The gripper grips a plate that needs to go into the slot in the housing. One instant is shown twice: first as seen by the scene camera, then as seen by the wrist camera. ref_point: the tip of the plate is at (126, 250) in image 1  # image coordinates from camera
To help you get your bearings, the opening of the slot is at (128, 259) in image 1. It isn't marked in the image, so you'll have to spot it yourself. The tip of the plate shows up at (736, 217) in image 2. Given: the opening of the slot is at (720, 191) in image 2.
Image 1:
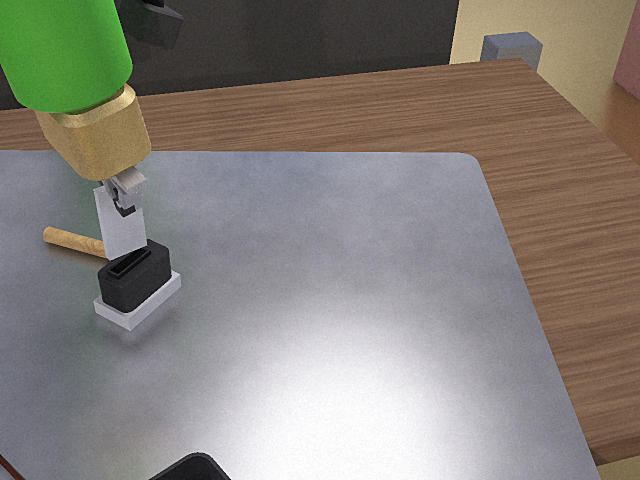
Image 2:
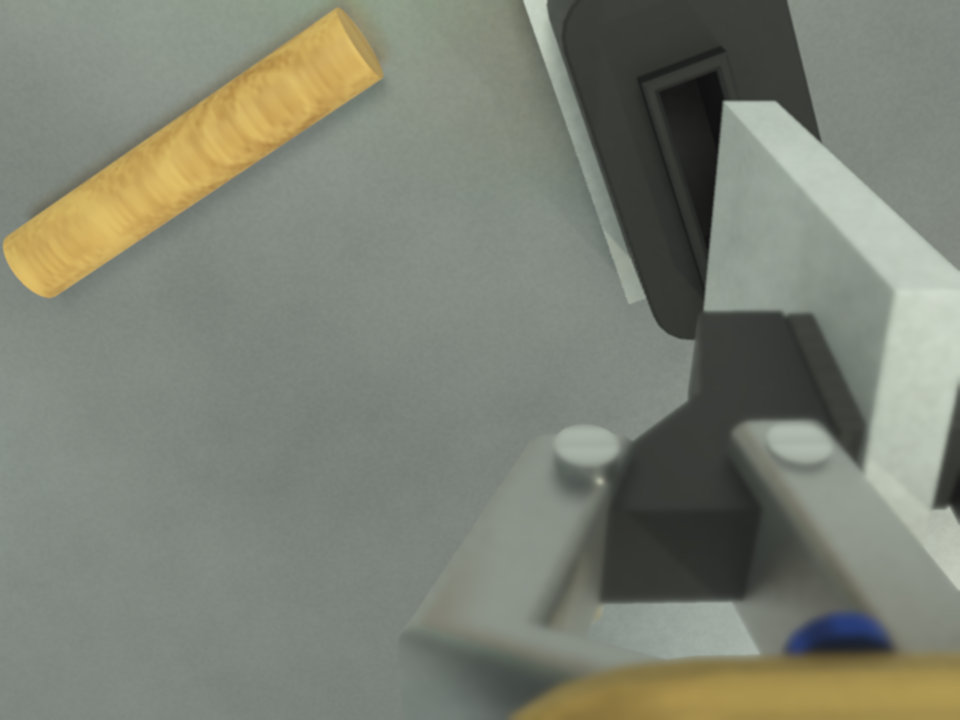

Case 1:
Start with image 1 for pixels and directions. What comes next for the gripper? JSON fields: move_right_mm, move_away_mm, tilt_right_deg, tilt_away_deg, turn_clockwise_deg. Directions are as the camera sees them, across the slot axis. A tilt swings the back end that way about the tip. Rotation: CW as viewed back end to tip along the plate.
{"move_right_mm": 0.5, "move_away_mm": 0.4, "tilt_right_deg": 0, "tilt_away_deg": 0, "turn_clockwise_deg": -21}
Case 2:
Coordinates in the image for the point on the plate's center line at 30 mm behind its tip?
(121, 216)
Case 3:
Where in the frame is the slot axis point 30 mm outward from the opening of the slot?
(123, 226)
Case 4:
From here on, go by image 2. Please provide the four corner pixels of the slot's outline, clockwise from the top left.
(659, 92), (717, 70), (776, 281), (722, 300)
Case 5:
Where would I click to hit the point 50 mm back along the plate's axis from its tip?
(873, 417)
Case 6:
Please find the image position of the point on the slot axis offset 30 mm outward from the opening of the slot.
(781, 279)
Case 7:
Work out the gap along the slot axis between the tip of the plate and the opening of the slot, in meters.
0.009 m
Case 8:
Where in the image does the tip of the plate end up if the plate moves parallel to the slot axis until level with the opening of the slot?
(721, 195)
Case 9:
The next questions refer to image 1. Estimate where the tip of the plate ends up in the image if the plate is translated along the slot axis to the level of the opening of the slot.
(128, 260)
